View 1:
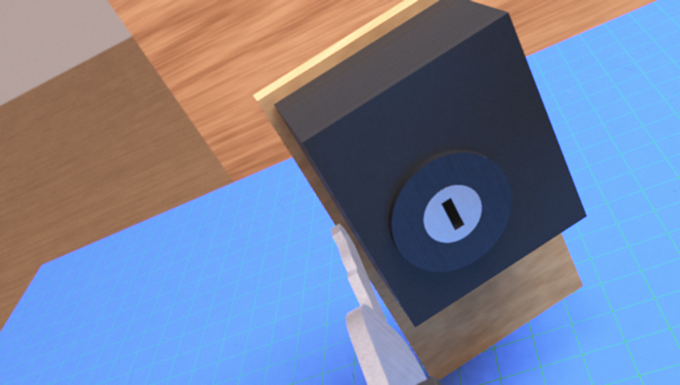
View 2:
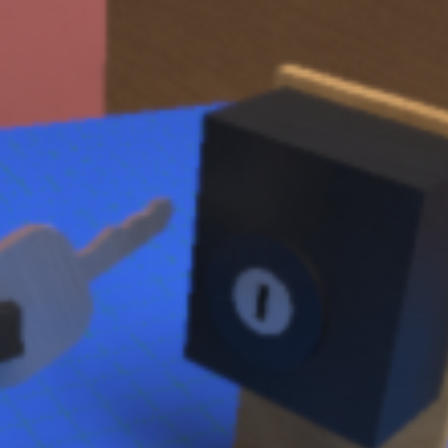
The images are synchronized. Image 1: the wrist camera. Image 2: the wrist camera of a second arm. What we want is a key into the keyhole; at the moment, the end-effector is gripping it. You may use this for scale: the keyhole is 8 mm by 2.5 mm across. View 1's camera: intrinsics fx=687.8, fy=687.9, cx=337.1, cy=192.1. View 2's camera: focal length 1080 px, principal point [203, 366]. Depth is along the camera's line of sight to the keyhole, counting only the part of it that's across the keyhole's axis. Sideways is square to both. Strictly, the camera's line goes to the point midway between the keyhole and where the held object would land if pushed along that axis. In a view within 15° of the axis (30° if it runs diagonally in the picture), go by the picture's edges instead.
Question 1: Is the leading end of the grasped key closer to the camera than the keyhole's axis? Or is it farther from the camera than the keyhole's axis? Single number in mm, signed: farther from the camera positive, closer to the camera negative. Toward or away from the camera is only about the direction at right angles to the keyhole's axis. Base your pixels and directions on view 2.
+8.4
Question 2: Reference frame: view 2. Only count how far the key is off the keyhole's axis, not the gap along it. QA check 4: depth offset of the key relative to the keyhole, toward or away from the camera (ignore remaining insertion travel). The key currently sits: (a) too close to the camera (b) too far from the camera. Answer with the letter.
b
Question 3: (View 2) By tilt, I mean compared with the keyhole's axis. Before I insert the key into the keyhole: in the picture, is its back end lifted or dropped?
Dropped
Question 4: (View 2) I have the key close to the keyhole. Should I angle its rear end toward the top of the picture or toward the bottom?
Top
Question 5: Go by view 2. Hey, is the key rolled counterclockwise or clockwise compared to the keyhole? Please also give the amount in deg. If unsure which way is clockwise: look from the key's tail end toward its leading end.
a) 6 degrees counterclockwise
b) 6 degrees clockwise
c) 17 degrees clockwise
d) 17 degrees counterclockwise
a
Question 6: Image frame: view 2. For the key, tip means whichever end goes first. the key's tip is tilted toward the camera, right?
yes
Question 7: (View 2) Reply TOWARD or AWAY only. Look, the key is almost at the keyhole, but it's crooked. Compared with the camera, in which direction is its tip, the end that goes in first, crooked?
TOWARD
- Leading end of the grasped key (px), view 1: [337, 228]
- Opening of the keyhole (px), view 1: [452, 214]
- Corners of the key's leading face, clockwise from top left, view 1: [330, 228], [339, 223], [344, 228], [336, 233]
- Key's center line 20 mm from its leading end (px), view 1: [370, 308]
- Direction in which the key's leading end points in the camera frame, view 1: [-0.30, -0.69, 0.66]
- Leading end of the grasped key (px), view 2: [169, 203]
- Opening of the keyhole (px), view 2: [262, 302]
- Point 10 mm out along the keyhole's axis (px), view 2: [230, 320]
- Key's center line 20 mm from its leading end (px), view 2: [92, 257]
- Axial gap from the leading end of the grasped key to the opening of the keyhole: 2.5 mm
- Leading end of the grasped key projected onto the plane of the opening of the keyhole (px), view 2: [178, 199]
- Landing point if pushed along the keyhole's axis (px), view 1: [334, 223]
